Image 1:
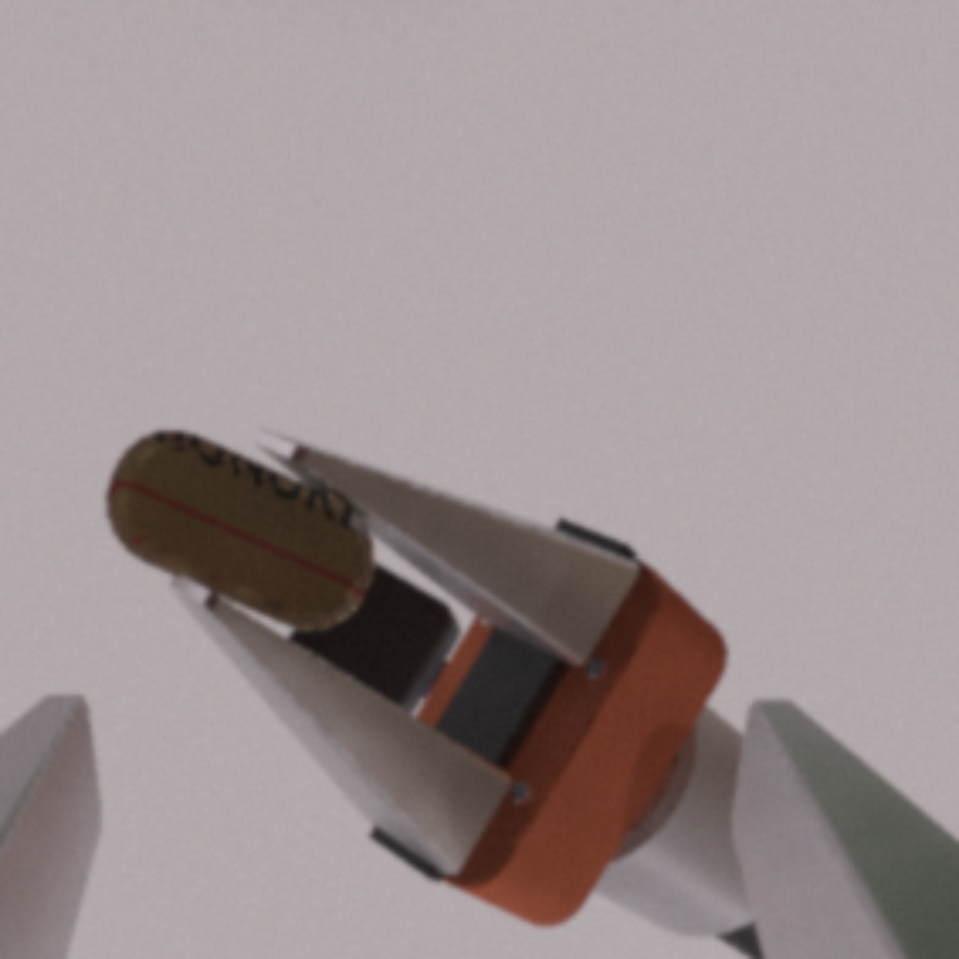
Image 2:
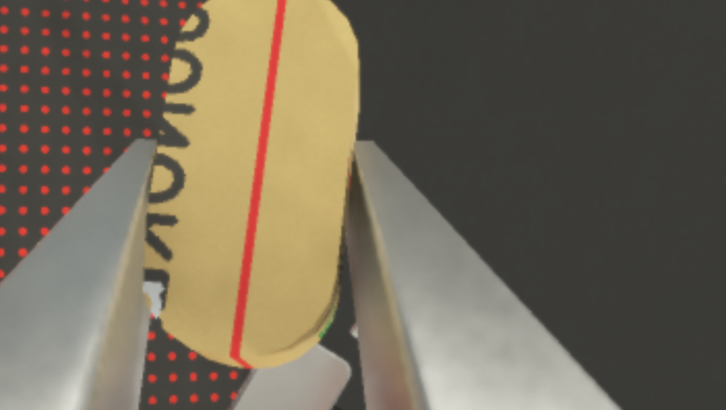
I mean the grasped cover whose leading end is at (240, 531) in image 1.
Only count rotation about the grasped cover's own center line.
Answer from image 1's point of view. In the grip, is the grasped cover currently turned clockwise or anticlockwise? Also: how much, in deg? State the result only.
anticlockwise, 7 degrees
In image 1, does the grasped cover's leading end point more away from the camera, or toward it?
toward
